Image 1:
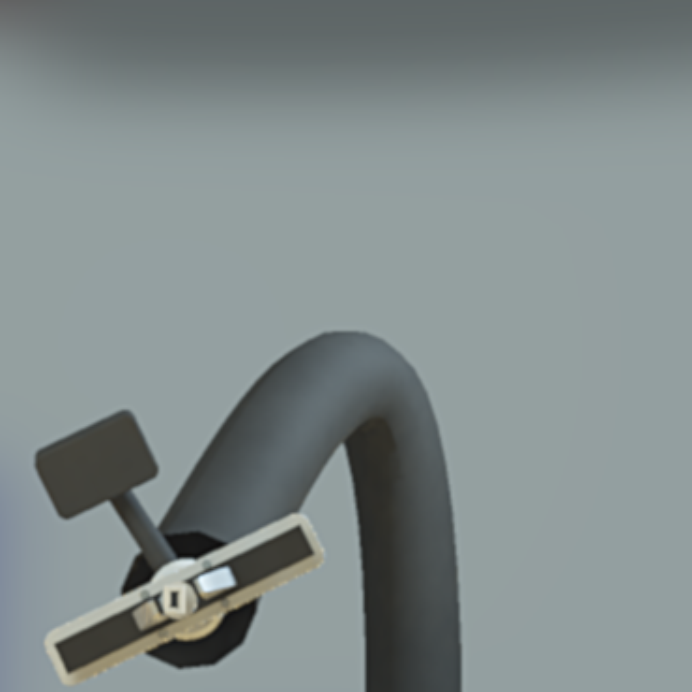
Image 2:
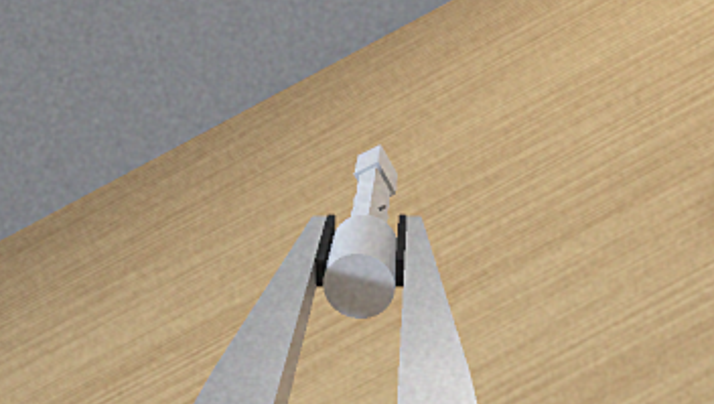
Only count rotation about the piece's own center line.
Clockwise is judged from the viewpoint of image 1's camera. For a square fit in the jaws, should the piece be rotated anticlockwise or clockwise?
anticlockwise

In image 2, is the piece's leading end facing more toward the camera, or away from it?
away

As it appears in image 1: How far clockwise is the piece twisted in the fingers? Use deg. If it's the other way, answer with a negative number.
27.1

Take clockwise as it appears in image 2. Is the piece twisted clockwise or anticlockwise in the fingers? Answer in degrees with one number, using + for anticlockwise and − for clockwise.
27.1

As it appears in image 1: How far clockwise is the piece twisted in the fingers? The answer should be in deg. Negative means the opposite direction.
27.1
